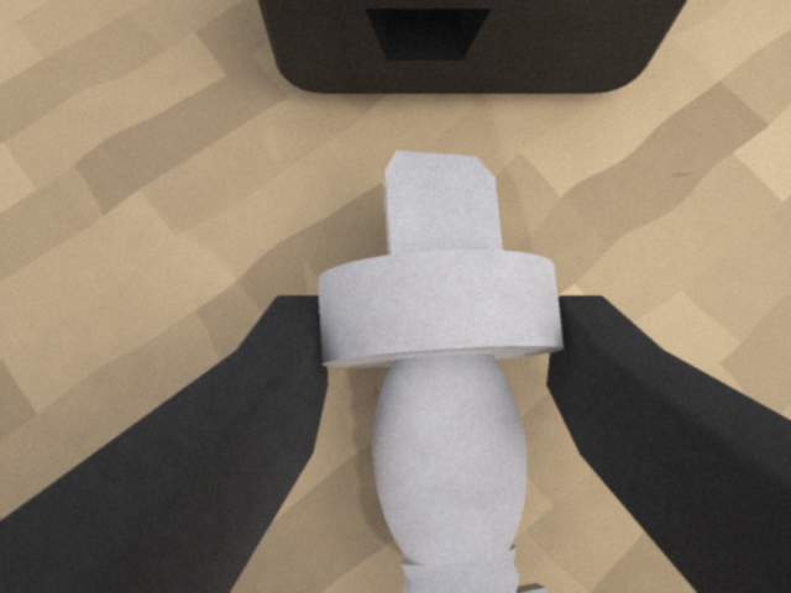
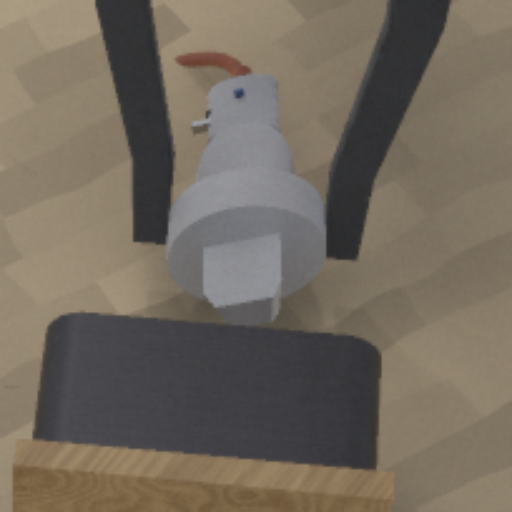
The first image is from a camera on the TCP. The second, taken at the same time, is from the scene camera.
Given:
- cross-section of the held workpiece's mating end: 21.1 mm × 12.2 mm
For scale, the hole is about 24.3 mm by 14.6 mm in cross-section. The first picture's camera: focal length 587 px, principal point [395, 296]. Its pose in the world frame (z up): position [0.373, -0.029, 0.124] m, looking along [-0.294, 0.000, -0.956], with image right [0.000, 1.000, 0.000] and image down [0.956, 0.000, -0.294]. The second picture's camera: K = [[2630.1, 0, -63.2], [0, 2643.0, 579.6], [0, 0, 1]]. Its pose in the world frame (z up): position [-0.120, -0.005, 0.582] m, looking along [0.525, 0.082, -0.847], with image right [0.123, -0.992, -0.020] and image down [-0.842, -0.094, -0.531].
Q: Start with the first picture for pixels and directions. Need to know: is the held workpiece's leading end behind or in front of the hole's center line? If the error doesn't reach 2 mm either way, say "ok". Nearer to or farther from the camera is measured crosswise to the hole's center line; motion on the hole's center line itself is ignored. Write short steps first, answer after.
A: The first picture: tip at [427, 163], hole at [426, 36]
The second picture: tip at [247, 314], hole at [240, 401]
Let g be the gap along the axis, d the offset away from the first picture's camera, and s the offset to the right in the first picture
s ≈ -0.1 mm
In the first picture it looks 22.0 mm out along the axis: 0.75 g + 0.66 d = 22.0
In the second picture it looks 23.1 mm out along the axis: 0.81 g - 0.59 d + 0.06 s = 23.1
Solving: g = 28.9 mm, d = 0.5 mm
Answer: ok

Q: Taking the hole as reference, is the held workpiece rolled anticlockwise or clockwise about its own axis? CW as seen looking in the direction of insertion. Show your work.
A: Across its tip, its midline runs from [389, 160] to [464, 165]
Matched to the hole, that would run from [387, 165] to [468, 160]
So it's rolled about 18° clockwise
Answer: clockwise

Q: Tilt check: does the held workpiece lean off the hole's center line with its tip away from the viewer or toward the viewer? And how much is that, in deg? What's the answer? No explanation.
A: 7° toward

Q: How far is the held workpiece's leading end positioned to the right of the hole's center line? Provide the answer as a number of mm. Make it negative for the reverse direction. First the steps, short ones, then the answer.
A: Tip at [427, 163], hole at [426, 36]
Gap along the axis ≈ 28.8 mm
Pushed straight in, it lands at [425, 37]
Its miss has a component of 0.6 px to the left
Scale that way ≈ 4.93 px/mm
Offset = 0.6 / 4.93 = 0.1 mm
Answer: -0.1
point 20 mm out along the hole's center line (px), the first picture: [427, 121]
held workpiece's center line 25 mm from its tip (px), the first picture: [438, 293]
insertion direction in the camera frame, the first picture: [0.00, -0.96, 0.29]
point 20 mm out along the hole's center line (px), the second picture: [245, 339]
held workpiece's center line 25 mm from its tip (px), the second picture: [246, 248]
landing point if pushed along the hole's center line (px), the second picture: [241, 402]
